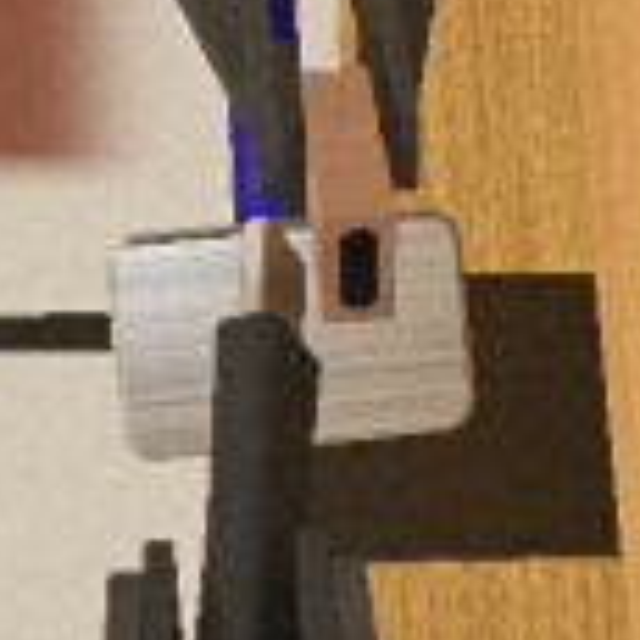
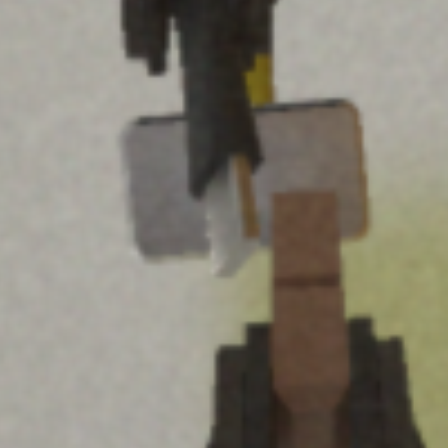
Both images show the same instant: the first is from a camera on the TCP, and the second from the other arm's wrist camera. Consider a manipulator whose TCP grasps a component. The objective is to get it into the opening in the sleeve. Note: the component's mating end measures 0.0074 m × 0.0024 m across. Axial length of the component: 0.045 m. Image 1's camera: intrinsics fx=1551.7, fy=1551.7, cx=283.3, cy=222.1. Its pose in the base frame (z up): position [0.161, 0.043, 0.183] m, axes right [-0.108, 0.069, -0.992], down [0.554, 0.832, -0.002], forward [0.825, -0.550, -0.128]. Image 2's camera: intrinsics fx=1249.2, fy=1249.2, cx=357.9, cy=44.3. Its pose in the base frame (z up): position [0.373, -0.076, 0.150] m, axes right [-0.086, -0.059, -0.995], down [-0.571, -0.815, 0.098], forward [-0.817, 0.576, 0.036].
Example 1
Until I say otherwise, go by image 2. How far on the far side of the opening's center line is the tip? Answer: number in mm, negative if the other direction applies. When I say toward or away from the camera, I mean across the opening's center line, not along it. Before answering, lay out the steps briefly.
Tip at (237, 258), opening at (305, 234)
Gap along the axis ≈ 1.5 mm
Pushed straight in, it lands at (237, 269)
Its miss has a component of 33.3 px further from the camera
Scale that way ≈ 7.61 px/mm
Offset = 33.3 / 7.61 = 4.4 mm
Answer: 4.4
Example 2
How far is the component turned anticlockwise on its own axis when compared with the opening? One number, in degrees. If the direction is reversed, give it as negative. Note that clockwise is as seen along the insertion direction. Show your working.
Across its tip, its midline runs from (226, 257) to (248, 259)
Matched to the opening, that would run from (225, 260) to (249, 256)
So it's rolled about 27° anticlockwise
Answer: 27
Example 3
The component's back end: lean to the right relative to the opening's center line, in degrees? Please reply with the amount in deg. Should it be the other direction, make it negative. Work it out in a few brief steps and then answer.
Tip at (237, 258)
30 mm back along its center line: (206, 31)
If it were straight, that would be at (241, 77)
The difference has a component of 33.1 px to the left
At about 8.73 px/mm, that's 33.1 / 8.73 = 3.8 mm
Its back end leans asin(3.8 / 30) = 7° that way, so its tip points to the right
Answer: -7
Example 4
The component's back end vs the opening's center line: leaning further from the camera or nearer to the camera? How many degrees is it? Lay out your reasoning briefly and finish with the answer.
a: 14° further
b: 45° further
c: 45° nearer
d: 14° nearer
Tip at (237, 258)
30 mm back along its center line: (206, 31)
If it were straight, that would be at (241, 77)
The difference has a component of 51.8 px nearer to the camera
At about 7.11 px/mm, that's 51.8 / 7.11 = 7.3 mm
Its back end leans asin(7.3 / 30) = 14° that way, so its tip points further from the camera
Answer: d
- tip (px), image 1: (276, 244)
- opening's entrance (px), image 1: (358, 269)
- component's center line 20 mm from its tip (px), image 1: (261, 467)
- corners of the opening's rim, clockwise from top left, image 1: (339, 230), (379, 228), (377, 307), (338, 309)
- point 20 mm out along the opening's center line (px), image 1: (387, 443)
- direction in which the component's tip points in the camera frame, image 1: [0.05, -0.78, 0.63]
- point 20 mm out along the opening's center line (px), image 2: (300, 106)
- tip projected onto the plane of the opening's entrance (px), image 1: (275, 233)
